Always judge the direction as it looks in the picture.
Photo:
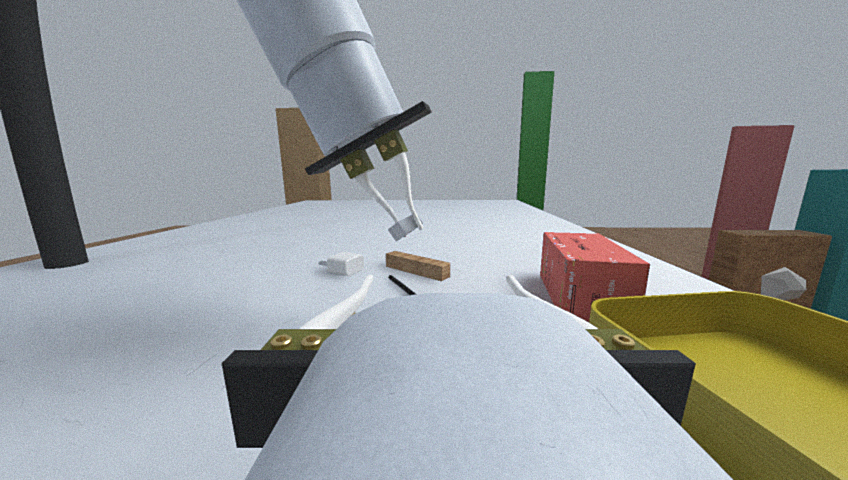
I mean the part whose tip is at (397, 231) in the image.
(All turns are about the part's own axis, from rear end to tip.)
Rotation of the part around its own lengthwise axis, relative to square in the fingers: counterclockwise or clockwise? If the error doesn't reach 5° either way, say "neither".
Counterclockwise
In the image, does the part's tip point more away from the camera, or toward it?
Toward
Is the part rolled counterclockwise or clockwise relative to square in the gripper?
Counterclockwise
